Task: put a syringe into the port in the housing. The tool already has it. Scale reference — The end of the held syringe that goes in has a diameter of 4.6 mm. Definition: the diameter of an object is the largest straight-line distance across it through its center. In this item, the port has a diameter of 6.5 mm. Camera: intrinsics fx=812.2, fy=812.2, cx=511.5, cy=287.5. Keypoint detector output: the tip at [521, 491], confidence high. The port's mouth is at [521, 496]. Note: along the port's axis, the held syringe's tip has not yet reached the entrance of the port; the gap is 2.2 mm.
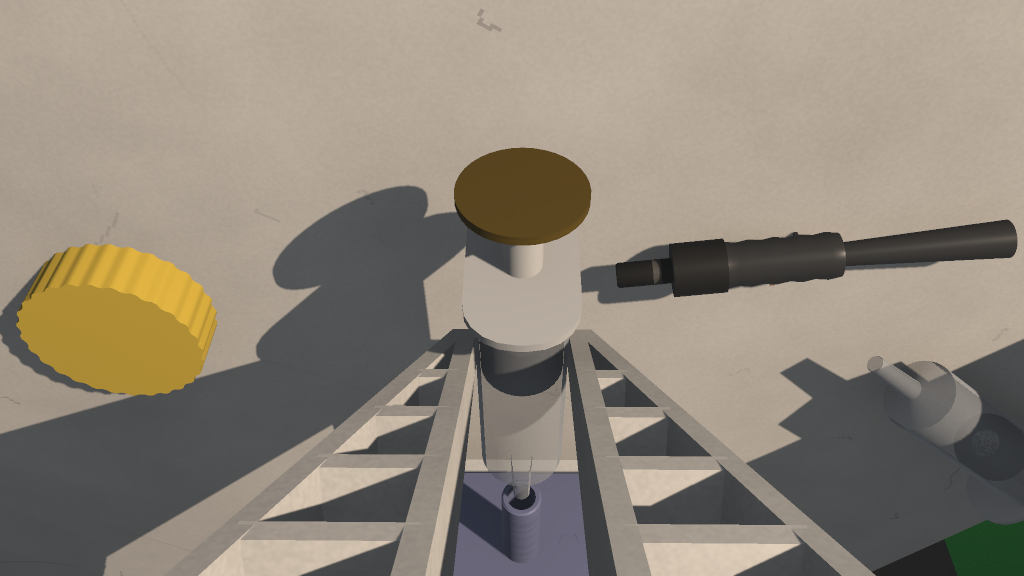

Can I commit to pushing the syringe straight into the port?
Yes. It's lined up and straight, so slide it straight in.
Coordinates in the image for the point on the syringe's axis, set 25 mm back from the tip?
[521, 430]
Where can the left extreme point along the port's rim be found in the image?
[506, 496]
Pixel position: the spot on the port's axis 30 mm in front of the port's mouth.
[521, 422]
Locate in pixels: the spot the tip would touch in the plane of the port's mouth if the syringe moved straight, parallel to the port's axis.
[521, 496]
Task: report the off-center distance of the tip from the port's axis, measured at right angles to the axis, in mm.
0 mm
